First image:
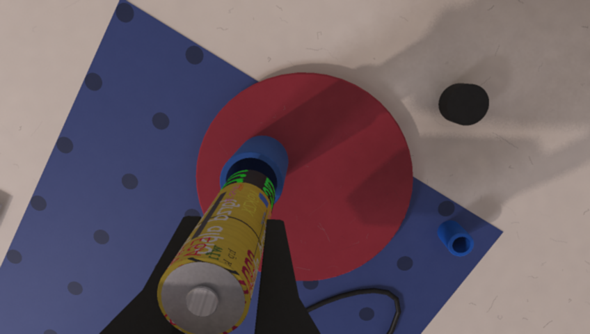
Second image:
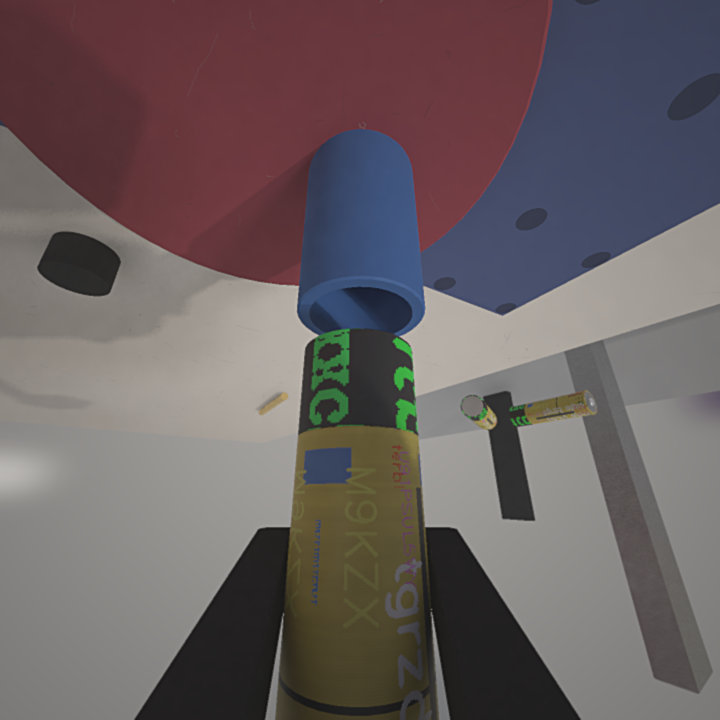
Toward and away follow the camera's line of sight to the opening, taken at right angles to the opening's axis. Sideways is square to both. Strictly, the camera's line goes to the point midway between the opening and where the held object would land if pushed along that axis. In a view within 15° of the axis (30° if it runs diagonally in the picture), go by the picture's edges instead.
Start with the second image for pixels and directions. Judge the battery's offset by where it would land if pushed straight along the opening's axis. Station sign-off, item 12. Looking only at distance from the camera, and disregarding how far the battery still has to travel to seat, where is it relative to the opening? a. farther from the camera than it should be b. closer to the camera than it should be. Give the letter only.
b
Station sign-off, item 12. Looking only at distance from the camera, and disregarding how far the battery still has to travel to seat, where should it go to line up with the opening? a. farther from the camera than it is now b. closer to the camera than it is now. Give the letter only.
a
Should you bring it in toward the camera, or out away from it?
Out away from it
